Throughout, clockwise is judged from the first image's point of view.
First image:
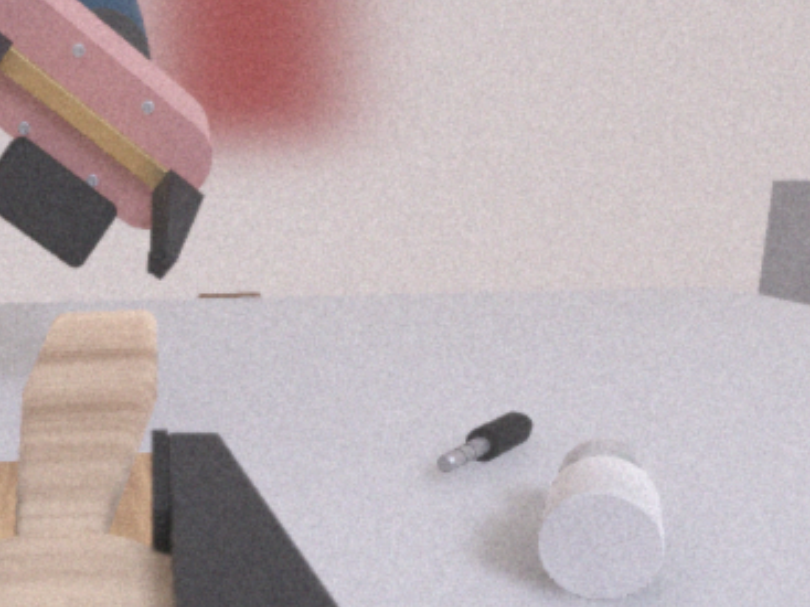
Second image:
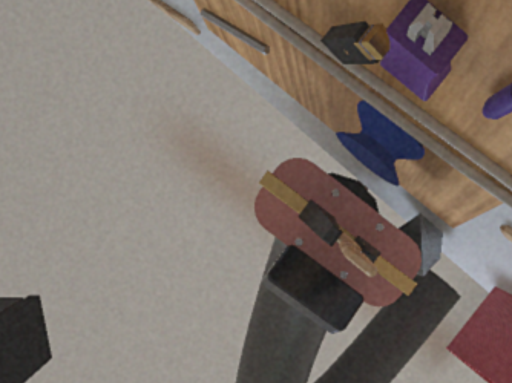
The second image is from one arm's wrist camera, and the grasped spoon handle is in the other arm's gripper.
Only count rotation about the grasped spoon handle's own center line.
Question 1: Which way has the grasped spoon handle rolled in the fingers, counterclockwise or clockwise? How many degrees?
Counterclockwise, 3 degrees
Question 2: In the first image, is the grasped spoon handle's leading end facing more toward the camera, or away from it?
Away
